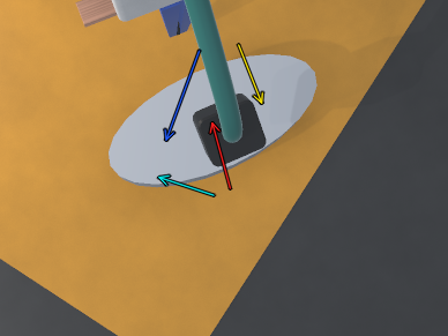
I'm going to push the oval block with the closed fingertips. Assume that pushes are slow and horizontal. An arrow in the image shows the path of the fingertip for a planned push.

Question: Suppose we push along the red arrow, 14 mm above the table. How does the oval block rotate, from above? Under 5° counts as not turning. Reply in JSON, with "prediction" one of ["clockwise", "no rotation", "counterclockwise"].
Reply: {"prediction": "no rotation"}
